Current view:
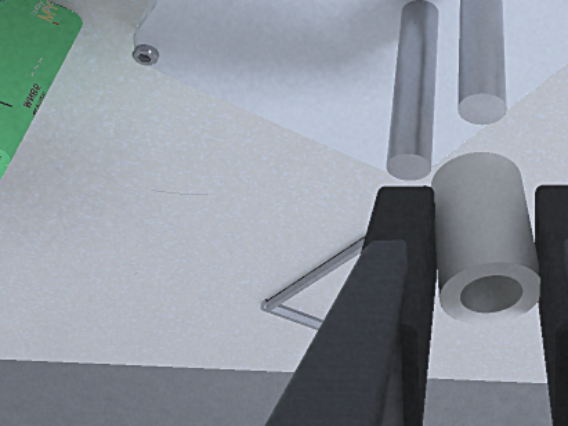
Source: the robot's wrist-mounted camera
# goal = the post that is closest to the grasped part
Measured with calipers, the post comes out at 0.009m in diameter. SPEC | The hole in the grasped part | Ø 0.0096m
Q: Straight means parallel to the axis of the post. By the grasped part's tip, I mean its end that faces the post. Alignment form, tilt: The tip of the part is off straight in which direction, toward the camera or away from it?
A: The tip is off straight by 7° away from the camera.
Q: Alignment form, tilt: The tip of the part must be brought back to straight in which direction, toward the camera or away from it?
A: The tip must be brought back 7° toward the camera.
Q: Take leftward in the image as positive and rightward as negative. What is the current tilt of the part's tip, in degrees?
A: 6°
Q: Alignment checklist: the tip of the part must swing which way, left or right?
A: right
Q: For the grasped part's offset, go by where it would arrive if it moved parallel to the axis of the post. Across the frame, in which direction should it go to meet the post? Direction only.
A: right
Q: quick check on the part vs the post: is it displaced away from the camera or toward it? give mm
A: away from the camera, 3.7 mm
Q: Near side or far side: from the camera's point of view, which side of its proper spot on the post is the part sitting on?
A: Far side
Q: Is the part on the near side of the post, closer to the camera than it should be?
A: No
